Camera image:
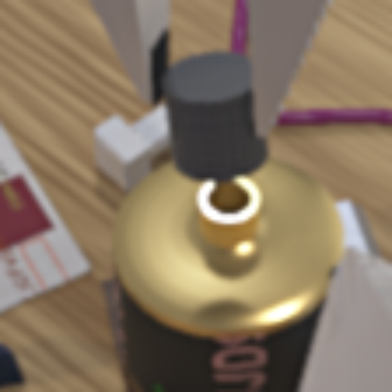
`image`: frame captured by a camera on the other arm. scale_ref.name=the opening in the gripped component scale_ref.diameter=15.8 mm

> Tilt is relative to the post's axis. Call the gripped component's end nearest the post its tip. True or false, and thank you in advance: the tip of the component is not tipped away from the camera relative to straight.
True

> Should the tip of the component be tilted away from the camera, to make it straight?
Yes

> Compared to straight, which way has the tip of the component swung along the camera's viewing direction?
Toward the camera

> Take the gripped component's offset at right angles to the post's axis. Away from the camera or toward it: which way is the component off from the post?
toward

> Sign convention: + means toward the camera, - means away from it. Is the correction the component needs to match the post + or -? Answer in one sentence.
The correction is -.

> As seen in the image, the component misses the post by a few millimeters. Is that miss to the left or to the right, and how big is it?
To the left, 1.9 mm

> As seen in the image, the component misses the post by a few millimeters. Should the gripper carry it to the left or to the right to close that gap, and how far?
To the right, 1.9 mm

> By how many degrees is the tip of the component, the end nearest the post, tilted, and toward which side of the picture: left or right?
6° to the right

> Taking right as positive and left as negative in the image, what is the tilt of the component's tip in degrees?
6°
